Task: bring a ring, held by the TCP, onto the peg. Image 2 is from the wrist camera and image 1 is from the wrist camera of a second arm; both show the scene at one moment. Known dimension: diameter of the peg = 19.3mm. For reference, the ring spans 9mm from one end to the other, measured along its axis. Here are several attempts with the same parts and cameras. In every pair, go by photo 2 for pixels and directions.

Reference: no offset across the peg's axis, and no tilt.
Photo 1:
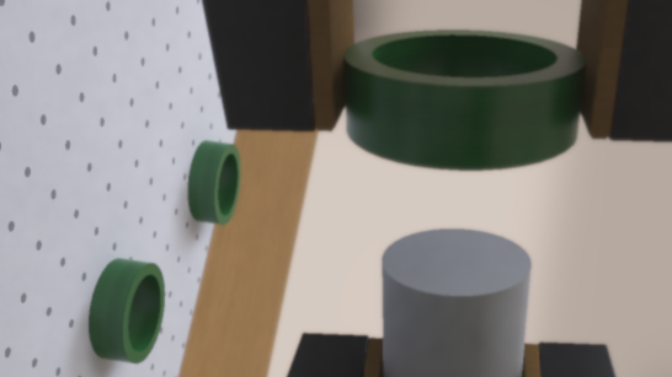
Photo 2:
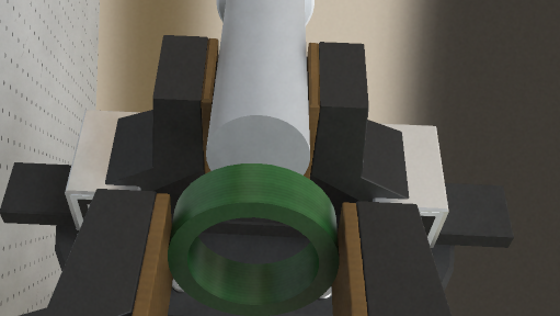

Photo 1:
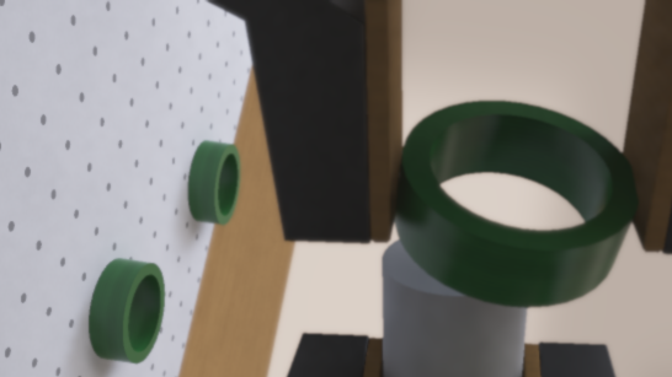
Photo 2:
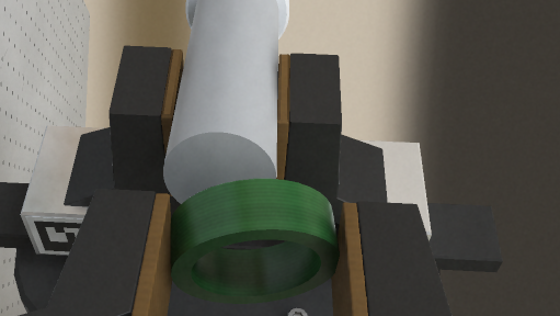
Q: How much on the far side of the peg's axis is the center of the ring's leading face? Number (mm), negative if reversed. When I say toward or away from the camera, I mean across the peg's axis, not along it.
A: +3.5
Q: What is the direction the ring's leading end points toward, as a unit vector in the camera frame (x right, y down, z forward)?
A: [-0.08, -0.83, 0.56]
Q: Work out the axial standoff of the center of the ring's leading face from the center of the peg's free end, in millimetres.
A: 6.5 mm

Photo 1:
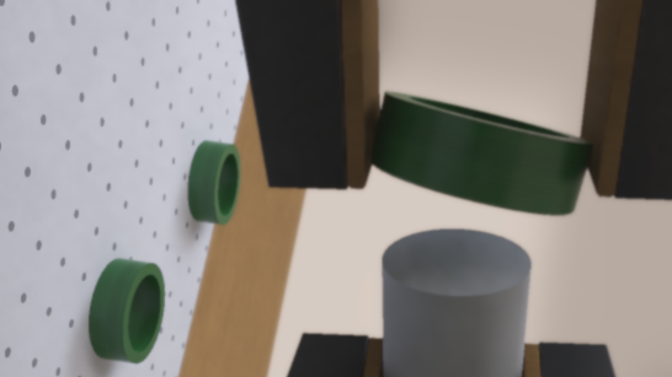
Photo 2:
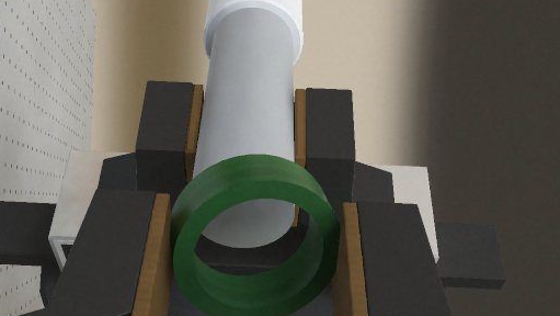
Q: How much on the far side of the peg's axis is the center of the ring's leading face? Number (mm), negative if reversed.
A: -5.2
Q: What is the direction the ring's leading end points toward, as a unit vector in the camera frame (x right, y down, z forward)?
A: [-0.17, -0.46, 0.87]
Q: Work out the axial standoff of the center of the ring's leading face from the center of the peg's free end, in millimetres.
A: 8.1 mm
